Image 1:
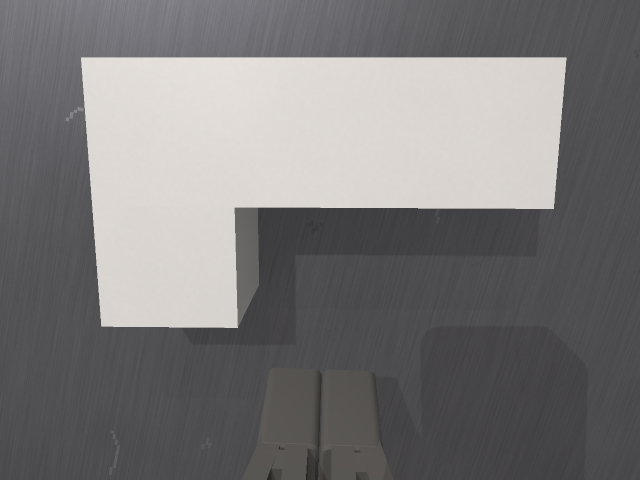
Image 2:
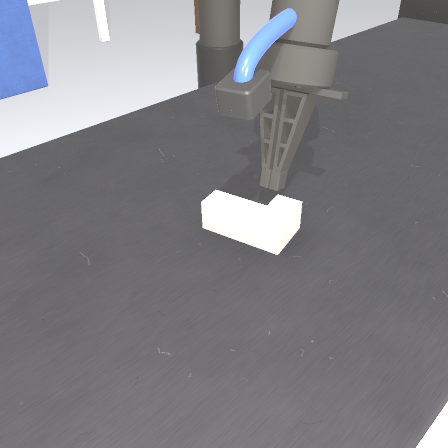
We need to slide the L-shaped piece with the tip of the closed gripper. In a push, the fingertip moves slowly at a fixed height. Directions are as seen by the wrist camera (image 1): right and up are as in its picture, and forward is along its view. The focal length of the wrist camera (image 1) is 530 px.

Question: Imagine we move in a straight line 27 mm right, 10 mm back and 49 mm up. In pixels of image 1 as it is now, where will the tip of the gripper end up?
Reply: (479, 139)

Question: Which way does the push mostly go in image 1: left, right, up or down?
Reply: up

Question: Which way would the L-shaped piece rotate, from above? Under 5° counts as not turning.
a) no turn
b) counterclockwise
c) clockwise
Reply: b

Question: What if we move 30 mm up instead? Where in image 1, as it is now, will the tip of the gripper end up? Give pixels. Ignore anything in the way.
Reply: (321, 247)
